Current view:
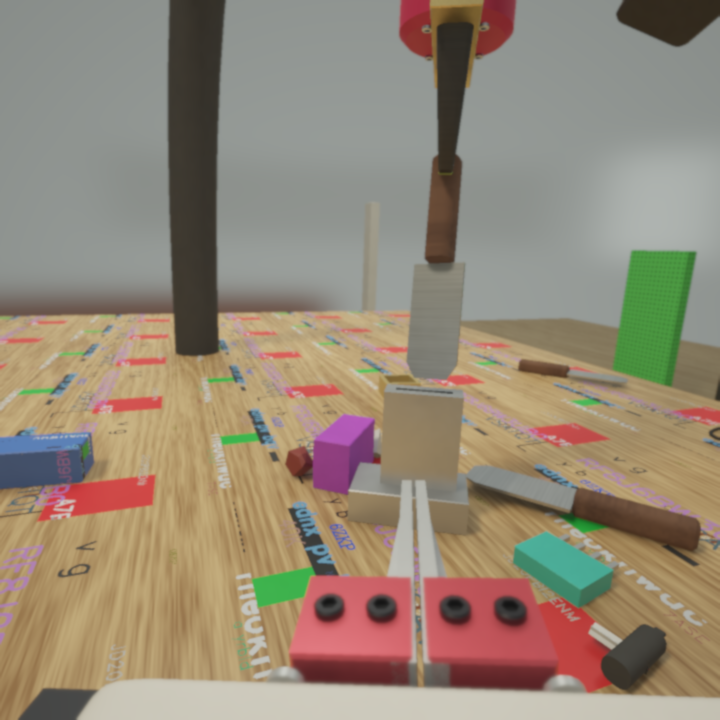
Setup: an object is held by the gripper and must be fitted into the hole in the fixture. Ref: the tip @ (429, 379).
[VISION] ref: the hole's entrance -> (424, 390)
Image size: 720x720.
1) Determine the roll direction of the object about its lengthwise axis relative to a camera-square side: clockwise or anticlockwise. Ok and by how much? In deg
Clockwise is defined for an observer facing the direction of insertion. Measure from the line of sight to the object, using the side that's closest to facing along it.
19° clockwise

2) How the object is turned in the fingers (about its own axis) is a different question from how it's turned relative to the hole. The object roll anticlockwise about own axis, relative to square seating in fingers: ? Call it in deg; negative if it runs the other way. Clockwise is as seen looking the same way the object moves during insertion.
-19

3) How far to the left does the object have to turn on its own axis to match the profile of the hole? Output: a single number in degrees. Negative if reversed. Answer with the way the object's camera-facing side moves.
-19

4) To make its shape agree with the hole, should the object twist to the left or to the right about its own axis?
right

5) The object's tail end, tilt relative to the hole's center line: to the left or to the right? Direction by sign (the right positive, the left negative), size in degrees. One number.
1

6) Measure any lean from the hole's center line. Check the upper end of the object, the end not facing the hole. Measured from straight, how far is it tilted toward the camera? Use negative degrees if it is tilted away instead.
-16°

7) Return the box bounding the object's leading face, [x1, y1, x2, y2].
[413, 377, 446, 380]

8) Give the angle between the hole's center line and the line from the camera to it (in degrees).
74

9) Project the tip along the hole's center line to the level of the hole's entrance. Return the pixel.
(429, 391)

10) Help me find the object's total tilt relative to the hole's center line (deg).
16
